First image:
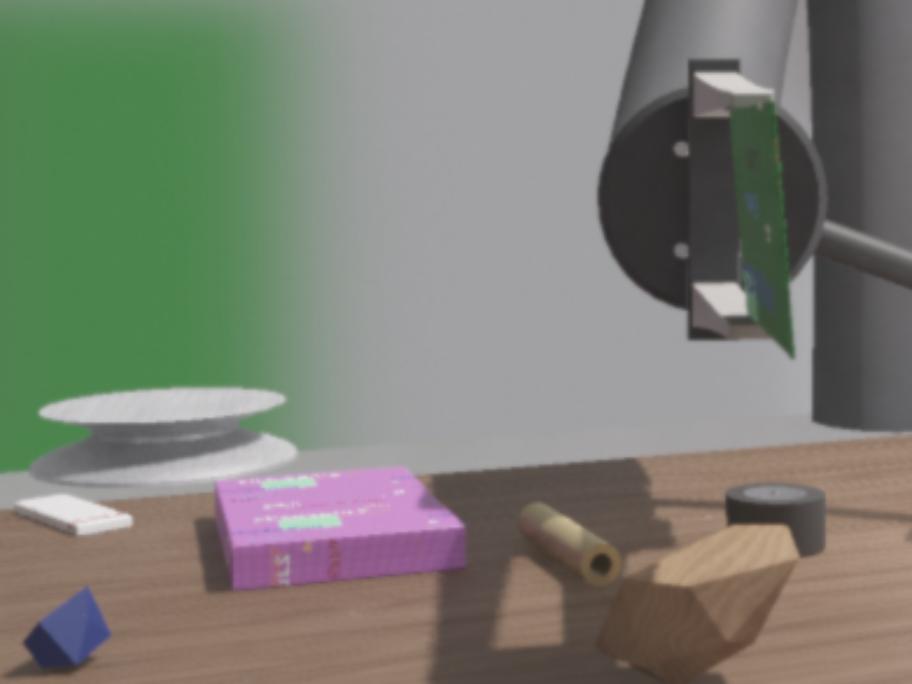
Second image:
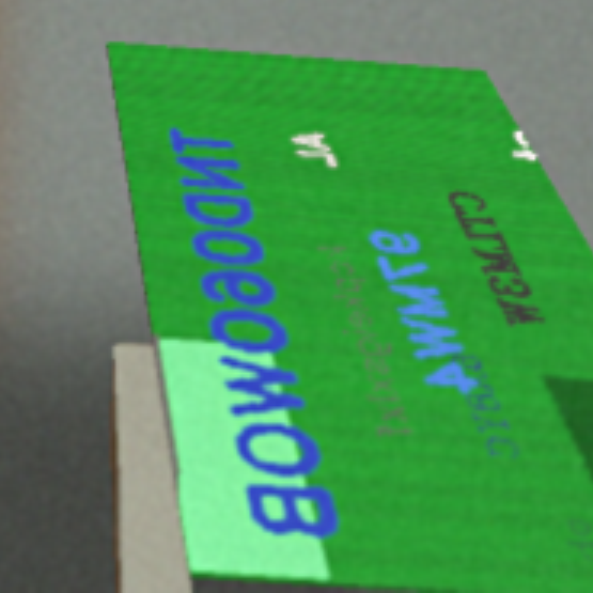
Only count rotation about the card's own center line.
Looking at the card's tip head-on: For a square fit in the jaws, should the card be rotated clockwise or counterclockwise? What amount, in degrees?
clockwise, 5°
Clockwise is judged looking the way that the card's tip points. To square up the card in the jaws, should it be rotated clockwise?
no
